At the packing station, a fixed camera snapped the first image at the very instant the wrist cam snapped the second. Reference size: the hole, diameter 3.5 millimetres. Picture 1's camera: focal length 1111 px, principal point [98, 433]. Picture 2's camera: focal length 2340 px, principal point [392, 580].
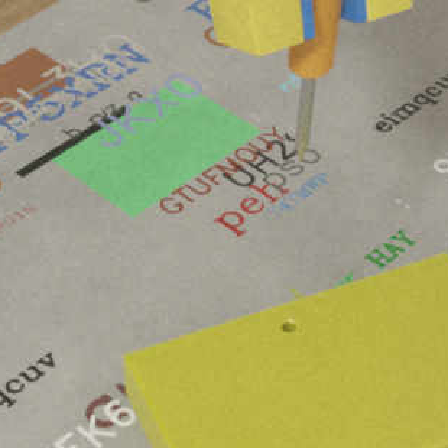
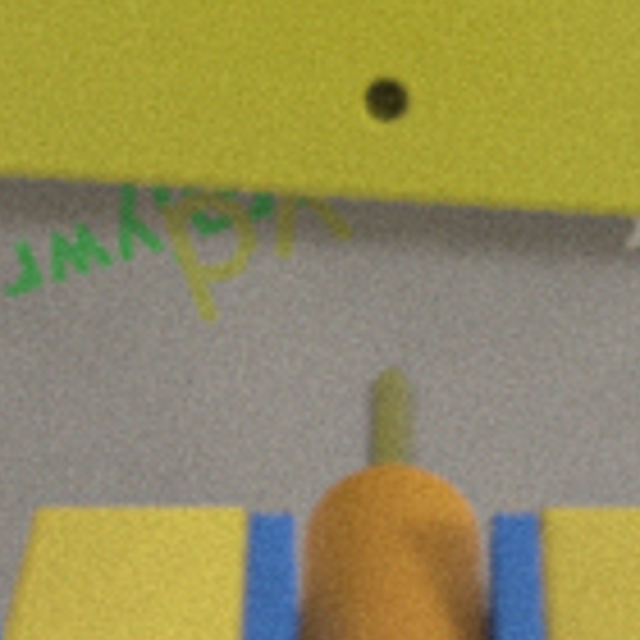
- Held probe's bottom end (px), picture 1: [299, 160]
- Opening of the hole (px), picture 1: [289, 326]
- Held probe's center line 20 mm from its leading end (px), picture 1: [308, 79]
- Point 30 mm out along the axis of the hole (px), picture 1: [298, 235]
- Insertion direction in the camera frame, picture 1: [0.07, 0.60, 0.80]
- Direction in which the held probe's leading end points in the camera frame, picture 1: [0.06, 0.60, 0.80]
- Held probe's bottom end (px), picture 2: [392, 368]
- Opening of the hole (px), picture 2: [385, 102]
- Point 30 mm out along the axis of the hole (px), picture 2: [389, 225]
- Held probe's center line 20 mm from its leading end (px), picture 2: [392, 512]
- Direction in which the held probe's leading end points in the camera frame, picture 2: [0.00, -0.46, 0.89]
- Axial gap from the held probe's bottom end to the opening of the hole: 49.5 mm
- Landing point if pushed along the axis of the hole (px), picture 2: [384, 132]
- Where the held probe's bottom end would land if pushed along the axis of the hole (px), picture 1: [284, 319]
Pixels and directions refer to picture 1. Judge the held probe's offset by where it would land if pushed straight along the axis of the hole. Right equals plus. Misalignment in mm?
-1.3 mm
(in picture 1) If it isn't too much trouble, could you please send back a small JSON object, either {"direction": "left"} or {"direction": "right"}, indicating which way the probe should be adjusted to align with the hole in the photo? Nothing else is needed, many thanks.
{"direction": "right"}
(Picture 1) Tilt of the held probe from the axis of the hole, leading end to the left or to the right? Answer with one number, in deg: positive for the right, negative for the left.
-1
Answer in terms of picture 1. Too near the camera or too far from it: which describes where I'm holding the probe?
Too far from it.
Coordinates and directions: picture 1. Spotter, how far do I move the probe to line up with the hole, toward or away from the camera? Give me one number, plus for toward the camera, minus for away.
+2.0 mm
